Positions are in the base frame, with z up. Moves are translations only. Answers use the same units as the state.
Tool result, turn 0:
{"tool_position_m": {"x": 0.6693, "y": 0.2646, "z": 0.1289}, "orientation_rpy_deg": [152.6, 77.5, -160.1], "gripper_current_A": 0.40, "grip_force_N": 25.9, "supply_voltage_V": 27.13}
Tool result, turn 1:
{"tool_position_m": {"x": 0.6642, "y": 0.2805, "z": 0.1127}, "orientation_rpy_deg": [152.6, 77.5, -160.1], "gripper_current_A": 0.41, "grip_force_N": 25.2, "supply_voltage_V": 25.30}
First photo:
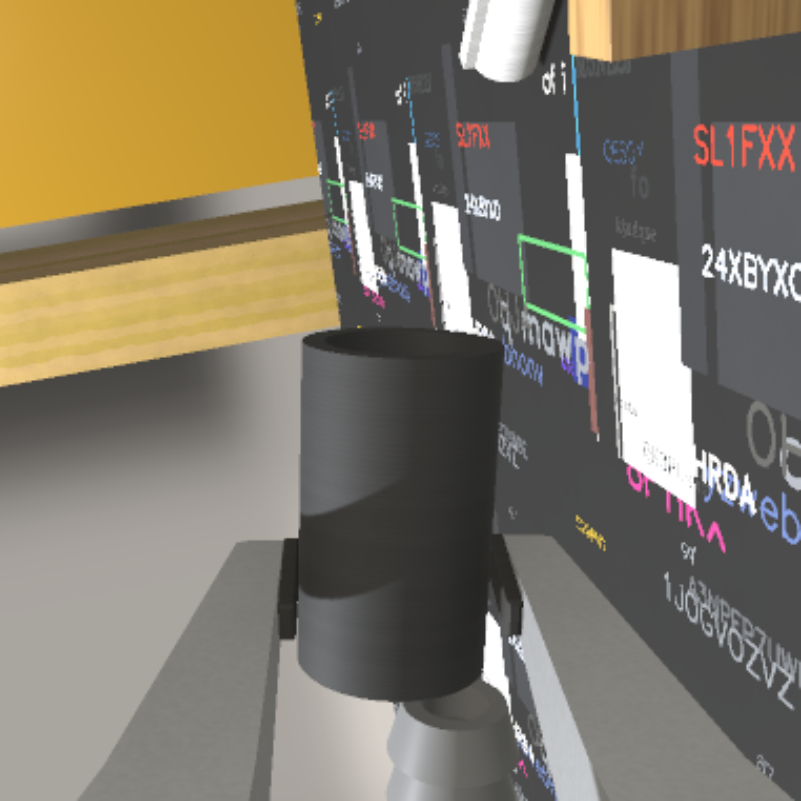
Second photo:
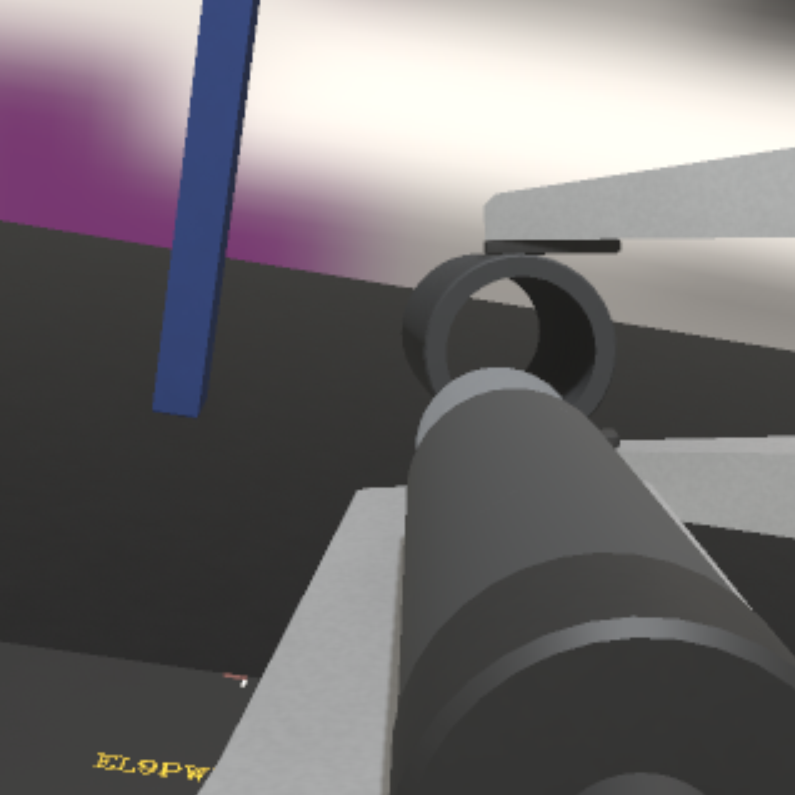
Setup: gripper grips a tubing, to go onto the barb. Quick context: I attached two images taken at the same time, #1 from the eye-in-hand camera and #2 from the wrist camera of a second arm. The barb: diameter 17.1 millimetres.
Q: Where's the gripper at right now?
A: {"x": 0.6642, "y": 0.2805, "z": 0.1127}
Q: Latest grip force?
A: 25.2 N
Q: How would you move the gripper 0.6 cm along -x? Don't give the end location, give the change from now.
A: {"x": -0.0060, "y": 0.0000, "z": 0.0000}
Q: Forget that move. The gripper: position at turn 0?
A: {"x": 0.6693, "y": 0.2646, "z": 0.1289}
